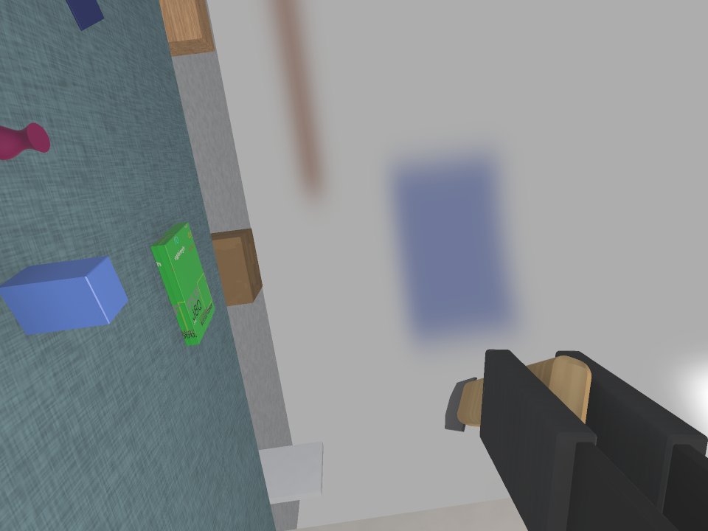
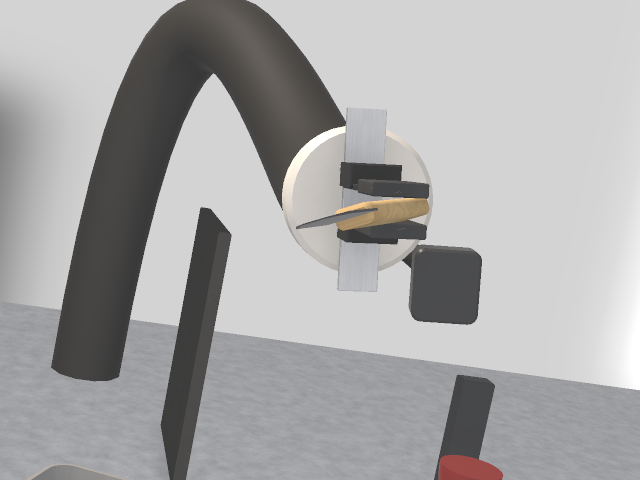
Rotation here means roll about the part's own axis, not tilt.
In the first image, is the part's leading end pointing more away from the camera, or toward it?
Away
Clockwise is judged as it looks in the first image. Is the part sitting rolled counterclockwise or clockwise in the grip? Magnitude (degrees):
Clockwise, 19°
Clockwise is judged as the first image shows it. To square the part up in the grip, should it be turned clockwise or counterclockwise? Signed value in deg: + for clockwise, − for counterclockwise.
-19
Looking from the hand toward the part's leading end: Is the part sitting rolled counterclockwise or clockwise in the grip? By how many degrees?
Clockwise, 19°
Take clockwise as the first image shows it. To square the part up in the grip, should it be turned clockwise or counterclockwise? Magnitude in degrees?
Counterclockwise, 19°
